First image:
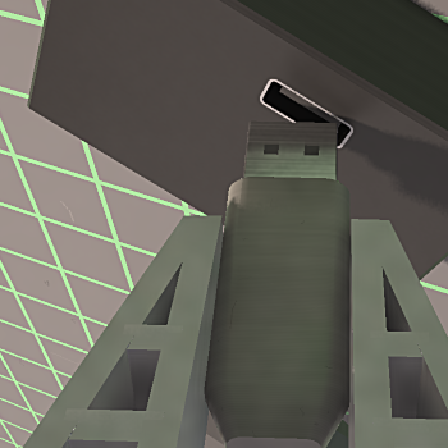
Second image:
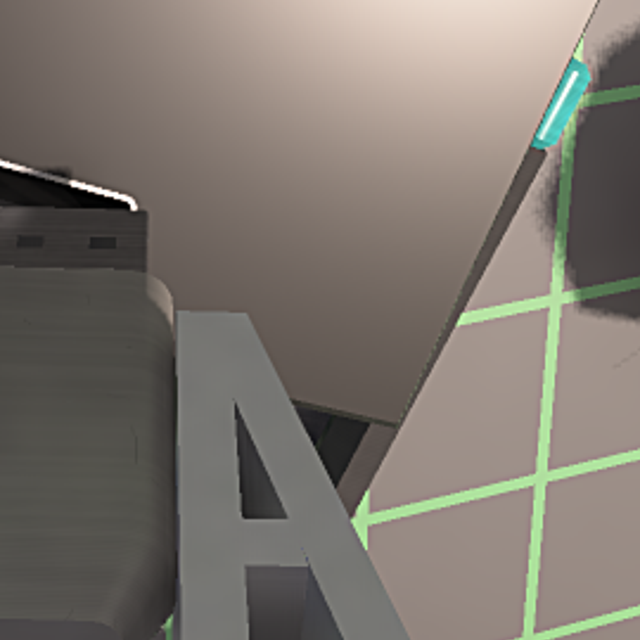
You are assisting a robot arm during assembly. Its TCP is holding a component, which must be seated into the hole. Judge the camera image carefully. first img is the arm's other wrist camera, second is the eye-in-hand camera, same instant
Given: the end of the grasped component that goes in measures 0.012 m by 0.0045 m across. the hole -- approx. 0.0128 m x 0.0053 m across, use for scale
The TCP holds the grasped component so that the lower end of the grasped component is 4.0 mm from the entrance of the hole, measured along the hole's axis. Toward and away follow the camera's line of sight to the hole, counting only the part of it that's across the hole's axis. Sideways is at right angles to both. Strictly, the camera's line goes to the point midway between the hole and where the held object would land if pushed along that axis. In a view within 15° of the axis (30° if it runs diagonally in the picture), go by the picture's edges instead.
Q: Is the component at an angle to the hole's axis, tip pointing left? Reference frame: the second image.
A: No
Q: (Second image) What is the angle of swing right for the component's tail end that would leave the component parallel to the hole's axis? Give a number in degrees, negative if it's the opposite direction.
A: 21
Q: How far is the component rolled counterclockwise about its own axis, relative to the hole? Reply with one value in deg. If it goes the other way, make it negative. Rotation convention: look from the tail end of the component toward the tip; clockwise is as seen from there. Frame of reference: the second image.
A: 23
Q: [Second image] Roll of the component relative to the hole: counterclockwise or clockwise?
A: Counterclockwise
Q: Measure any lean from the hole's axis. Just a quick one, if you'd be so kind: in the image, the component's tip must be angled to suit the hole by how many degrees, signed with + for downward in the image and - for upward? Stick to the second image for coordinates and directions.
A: +4°
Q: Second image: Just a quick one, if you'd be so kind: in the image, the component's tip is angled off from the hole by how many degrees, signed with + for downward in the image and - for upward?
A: -4°
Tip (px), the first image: (293, 133)
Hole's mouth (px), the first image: (306, 114)
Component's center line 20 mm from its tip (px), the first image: (286, 244)
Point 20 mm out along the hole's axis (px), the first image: (244, 219)
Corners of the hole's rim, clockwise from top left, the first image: (272, 79), (352, 128), (338, 147), (261, 100)
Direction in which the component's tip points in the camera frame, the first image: [0.03, -0.71, 0.70]
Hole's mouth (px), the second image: (51, 213)
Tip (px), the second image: (69, 233)
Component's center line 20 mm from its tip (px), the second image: (56, 374)
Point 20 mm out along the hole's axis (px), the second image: (142, 321)
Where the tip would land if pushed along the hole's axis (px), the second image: (53, 213)
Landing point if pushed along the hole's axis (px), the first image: (304, 113)
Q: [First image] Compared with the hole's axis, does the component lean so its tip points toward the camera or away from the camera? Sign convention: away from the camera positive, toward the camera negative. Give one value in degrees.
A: 12
